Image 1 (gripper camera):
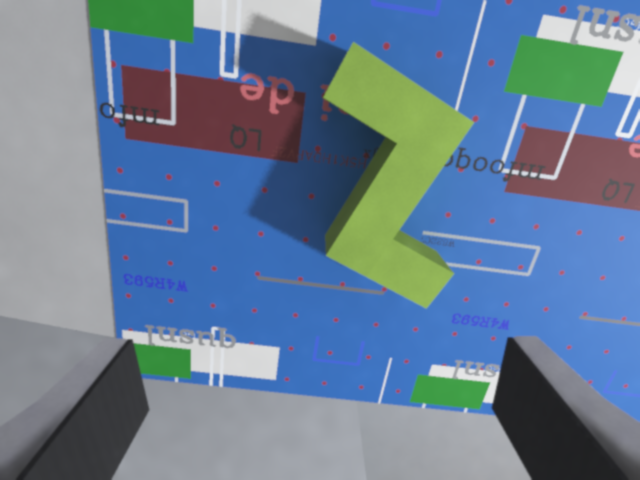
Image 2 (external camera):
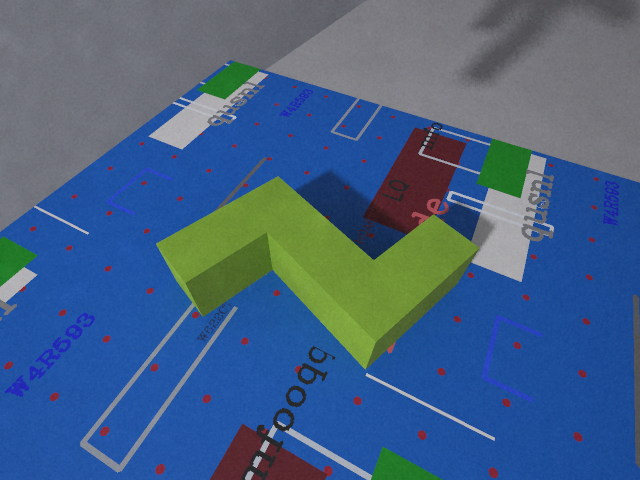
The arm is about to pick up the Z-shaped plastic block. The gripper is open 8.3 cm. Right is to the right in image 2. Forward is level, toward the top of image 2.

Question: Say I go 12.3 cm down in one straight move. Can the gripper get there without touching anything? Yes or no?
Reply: No
